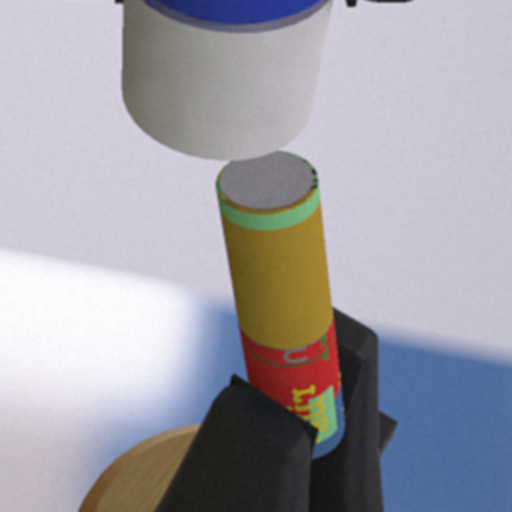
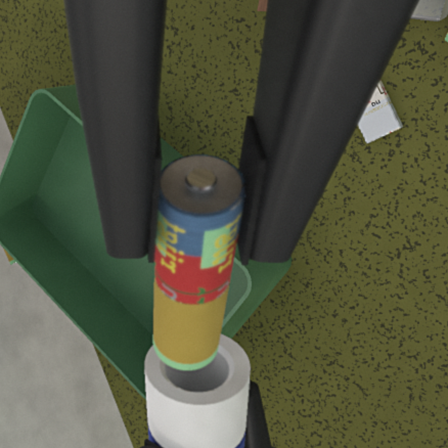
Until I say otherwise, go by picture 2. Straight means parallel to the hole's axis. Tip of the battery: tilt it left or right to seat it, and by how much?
Right by 3°
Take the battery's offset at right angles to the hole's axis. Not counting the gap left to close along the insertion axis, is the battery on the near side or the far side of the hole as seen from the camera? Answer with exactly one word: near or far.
near
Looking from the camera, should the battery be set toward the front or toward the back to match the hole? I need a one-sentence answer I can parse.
It should be set toward the back.
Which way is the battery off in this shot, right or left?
It's off to the left.
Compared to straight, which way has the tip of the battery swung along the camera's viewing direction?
Away from the camera
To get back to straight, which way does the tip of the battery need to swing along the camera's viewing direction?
Toward the camera
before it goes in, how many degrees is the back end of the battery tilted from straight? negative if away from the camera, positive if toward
+15°
